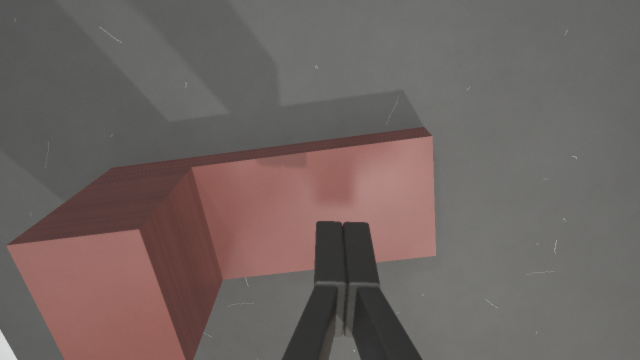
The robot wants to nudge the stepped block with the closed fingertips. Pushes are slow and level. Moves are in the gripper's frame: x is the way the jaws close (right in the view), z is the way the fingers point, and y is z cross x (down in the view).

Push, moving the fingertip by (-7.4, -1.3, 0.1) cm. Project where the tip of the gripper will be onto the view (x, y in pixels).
(138, 208)

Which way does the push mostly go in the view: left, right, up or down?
left

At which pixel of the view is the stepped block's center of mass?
(209, 237)

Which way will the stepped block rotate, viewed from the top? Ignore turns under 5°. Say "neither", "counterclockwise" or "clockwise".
counterclockwise

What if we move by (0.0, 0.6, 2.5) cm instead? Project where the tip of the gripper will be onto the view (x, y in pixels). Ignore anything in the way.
(337, 223)

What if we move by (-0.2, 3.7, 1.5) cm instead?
(330, 293)

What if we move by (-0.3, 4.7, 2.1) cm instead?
(328, 300)

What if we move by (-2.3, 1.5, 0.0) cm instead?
(278, 275)
